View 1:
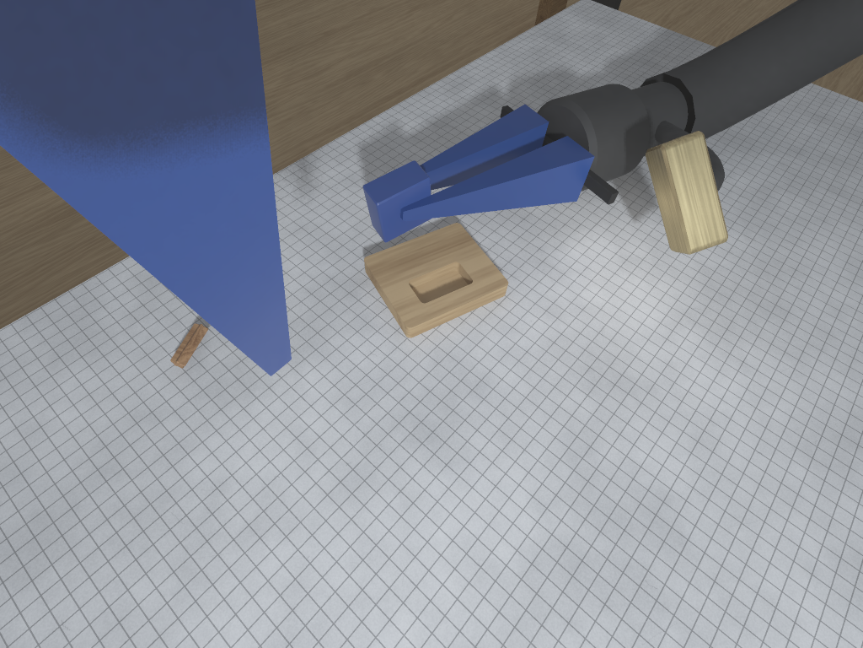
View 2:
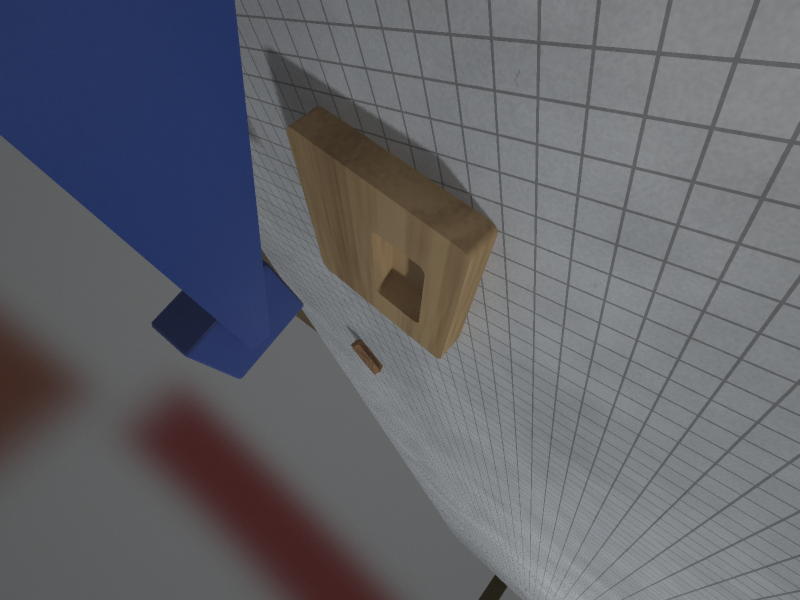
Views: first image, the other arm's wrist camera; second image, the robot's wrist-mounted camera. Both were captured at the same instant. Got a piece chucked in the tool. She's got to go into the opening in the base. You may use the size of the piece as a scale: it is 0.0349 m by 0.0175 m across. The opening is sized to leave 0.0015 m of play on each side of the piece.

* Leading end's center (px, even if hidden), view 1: (402, 221)
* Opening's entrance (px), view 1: (440, 281)
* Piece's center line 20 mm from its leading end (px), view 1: (399, 199)
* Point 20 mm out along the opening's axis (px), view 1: (442, 260)
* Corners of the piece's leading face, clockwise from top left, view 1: (373, 225), (418, 202), (431, 218), (385, 242)
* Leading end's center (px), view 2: (271, 273)
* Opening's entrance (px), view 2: (397, 282)
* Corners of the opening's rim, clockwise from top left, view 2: (371, 229), (425, 270), (418, 324), (376, 290)
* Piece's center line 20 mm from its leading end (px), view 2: (231, 318)
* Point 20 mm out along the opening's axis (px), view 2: (353, 324)
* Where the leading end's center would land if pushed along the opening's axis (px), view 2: (320, 232)
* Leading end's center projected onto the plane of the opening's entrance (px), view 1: (402, 247)
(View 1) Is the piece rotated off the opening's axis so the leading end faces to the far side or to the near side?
Far side
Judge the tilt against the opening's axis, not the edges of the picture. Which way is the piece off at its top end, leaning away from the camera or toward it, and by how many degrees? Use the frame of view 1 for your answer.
Toward the camera, 8°
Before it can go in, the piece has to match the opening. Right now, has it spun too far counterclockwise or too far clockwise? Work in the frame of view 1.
counterclockwise
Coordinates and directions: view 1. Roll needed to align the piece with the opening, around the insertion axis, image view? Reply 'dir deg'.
cw 2
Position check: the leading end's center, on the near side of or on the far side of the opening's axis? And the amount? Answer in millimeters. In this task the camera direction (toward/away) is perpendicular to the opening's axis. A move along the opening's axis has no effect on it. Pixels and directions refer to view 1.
28.1 mm to the far side
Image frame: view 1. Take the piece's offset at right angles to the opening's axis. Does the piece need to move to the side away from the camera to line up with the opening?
No
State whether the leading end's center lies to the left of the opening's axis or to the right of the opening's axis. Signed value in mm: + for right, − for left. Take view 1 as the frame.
-25.4
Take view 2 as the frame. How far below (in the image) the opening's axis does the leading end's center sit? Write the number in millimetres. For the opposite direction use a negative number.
-29.7
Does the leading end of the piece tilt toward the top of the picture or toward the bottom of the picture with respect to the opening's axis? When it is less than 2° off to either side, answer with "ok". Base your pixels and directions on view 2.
Up
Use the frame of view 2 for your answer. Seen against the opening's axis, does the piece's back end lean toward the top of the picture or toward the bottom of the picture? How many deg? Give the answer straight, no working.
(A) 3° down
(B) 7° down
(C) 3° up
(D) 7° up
B
